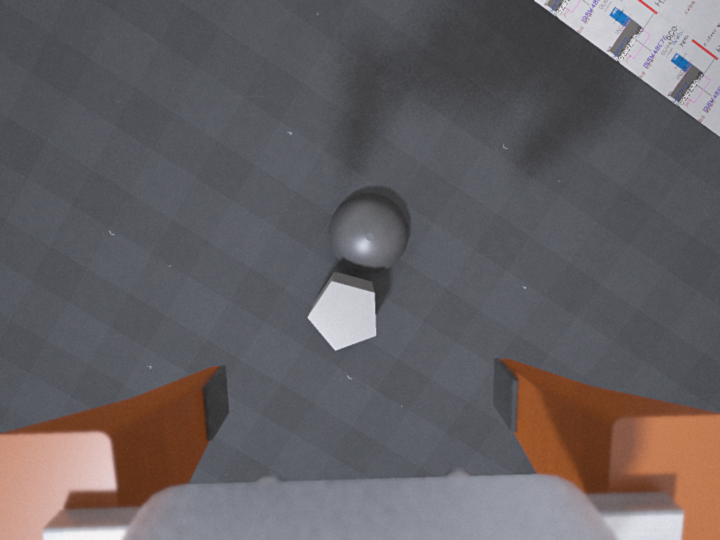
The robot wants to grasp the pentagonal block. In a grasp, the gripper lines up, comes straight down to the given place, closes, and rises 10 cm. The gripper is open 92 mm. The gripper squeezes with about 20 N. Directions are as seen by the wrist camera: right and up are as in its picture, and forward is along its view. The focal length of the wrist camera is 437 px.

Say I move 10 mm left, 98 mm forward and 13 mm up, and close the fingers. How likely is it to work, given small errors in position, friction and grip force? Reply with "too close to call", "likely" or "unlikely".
too close to call

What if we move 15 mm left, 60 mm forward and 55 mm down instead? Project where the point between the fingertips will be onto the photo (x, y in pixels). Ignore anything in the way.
(328, 466)

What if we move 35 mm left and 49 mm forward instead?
(284, 356)

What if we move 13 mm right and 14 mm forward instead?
(395, 375)

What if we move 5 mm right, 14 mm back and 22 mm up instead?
(378, 325)

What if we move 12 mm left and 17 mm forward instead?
(329, 373)

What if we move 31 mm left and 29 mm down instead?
(270, 468)

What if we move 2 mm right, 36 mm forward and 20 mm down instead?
(364, 408)
